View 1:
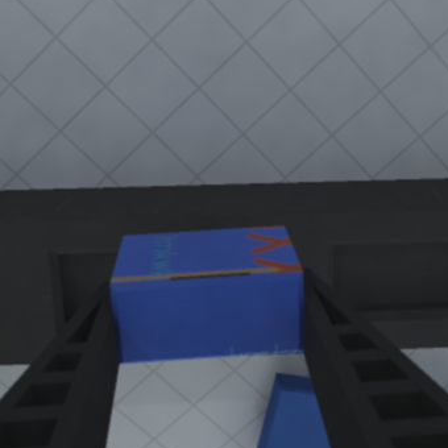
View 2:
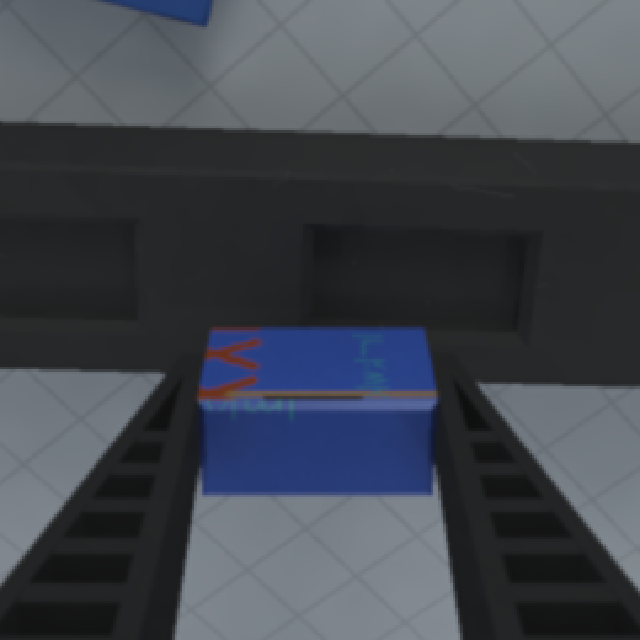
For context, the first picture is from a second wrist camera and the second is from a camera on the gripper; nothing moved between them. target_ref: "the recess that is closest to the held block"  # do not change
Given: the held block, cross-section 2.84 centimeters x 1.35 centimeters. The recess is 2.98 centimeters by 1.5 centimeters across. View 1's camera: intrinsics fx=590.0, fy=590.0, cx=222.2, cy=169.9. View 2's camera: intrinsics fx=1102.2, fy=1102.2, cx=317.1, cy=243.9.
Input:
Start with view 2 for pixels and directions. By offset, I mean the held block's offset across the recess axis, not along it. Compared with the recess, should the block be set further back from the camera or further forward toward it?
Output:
Further forward

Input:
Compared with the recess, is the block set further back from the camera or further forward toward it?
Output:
Further back

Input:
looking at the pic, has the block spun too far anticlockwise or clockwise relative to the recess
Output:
anticlockwise

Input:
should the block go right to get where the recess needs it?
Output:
yes
